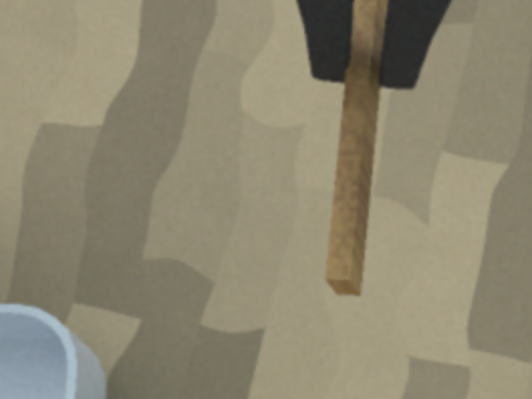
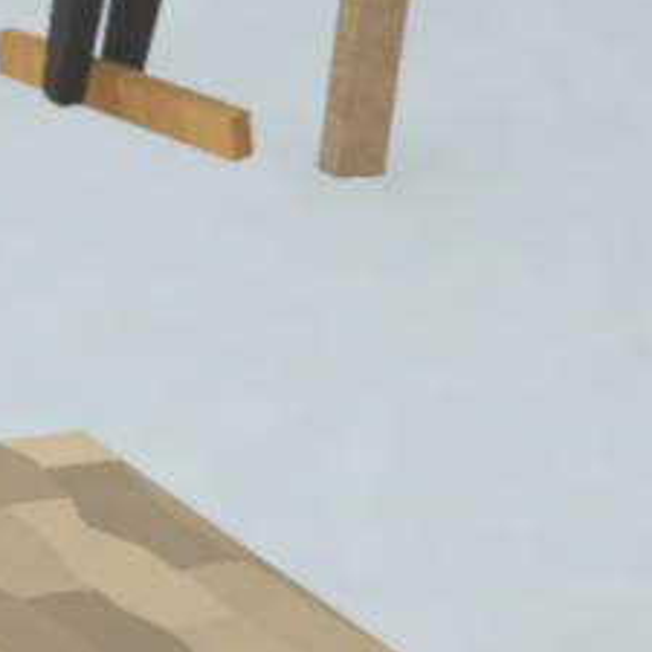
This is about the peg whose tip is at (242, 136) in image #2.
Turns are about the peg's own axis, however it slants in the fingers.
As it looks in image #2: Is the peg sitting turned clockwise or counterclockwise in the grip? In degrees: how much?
16.3° counterclockwise

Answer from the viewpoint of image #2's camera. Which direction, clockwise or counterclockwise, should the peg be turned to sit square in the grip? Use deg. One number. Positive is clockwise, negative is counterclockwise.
16.3

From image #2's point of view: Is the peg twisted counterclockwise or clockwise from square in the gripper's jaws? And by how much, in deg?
16.3° counterclockwise
